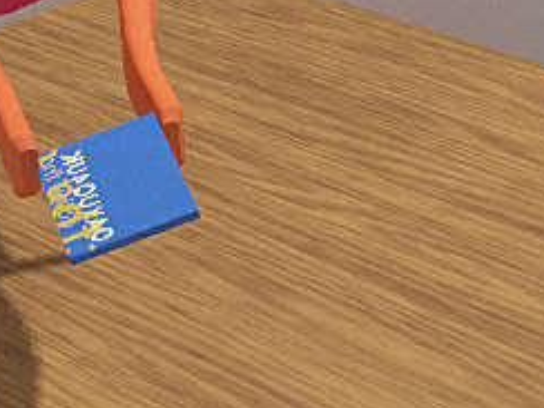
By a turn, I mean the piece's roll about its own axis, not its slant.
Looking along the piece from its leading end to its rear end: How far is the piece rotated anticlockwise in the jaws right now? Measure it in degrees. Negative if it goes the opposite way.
+13

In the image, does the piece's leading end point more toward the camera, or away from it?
Toward

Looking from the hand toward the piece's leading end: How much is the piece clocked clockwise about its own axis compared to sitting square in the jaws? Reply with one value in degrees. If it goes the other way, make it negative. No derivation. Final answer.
+13
